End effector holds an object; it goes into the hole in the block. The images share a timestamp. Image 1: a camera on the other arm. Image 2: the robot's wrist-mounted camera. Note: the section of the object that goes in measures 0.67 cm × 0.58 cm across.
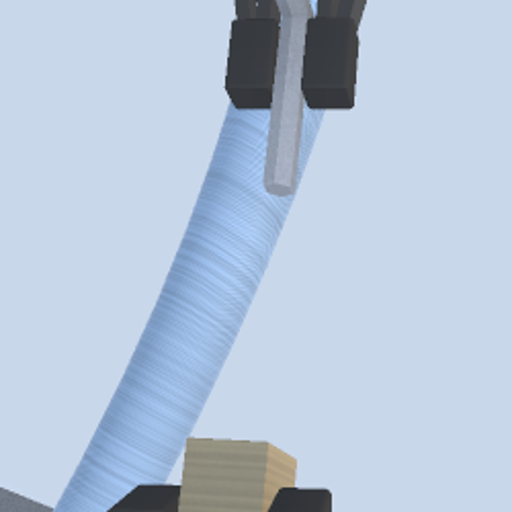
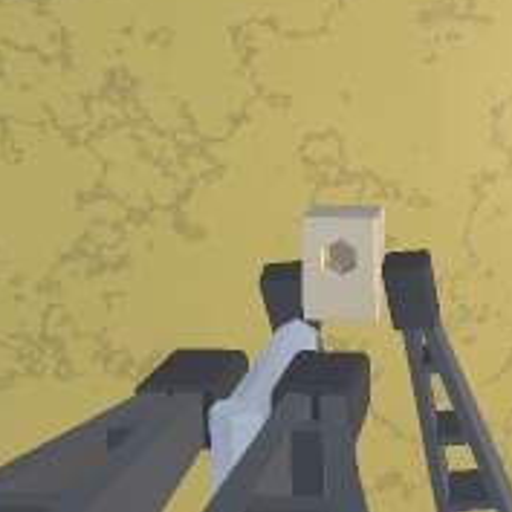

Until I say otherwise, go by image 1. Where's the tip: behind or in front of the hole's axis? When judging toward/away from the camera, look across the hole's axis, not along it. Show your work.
Image 1: tip at (278, 190), hole at (249, 450)
Image 2: tip at (297, 339), hole at (338, 258)
Let g be the gap along the axis, d the offset away from image 1's camera, and s the offset to the right in image 1
s ≈ 0.5 mm
In image 1 it looks 53.0 mm out along the axis: 0.99 g - 0.13 d = 53.0
In image 2 it looks 1.7 mm across the axis (right is positive): -0.79 d + 0.61 s = 1.7
Solving: g = 53.3 mm, d = -1.8 mm
So: In front
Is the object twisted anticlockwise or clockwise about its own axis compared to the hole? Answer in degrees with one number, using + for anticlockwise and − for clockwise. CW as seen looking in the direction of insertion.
0
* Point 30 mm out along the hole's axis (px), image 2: (314, 293)
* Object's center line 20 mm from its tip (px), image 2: (272, 380)
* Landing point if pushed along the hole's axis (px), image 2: (344, 266)
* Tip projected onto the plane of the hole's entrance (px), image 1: (252, 449)
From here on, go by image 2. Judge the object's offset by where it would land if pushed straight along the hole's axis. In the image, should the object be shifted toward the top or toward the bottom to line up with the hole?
Toward the top
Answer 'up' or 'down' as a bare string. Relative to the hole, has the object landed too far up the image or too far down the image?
down
